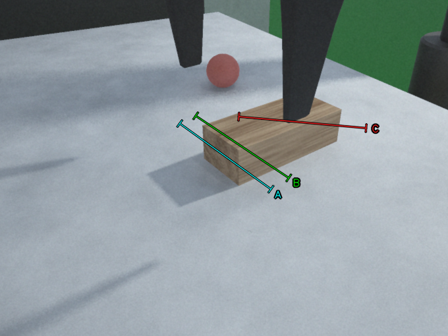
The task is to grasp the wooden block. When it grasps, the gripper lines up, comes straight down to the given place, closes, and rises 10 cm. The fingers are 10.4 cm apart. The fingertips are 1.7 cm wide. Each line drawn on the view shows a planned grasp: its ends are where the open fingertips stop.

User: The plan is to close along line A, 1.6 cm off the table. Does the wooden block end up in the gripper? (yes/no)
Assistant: yes
